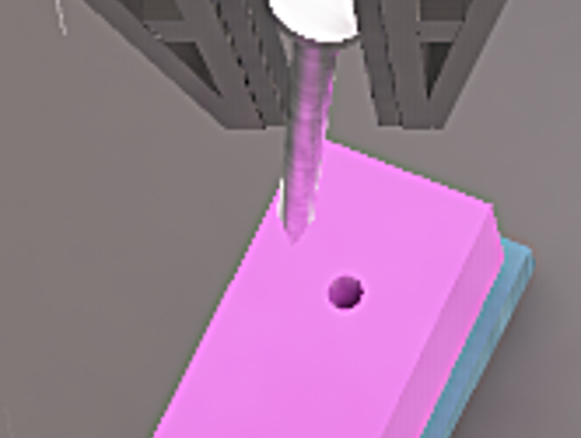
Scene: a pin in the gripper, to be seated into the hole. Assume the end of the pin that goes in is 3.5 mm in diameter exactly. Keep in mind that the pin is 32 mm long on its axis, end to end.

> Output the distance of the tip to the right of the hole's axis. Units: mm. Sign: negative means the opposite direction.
-2.1
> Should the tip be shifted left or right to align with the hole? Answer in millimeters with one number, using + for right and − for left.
2.1
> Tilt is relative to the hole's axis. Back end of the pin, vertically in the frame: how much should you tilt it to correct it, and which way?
10°, down
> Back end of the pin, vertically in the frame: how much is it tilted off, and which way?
10°, up
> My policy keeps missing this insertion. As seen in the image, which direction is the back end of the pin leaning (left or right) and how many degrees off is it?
Right, 20 degrees
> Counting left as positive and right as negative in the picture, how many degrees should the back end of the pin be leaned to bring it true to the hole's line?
20°
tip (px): (292,242)
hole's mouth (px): (345,292)
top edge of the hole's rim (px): (345,275)
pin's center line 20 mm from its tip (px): (307,111)
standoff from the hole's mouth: 13.6 mm
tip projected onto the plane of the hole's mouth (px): (328,290)
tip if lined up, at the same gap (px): (311,245)
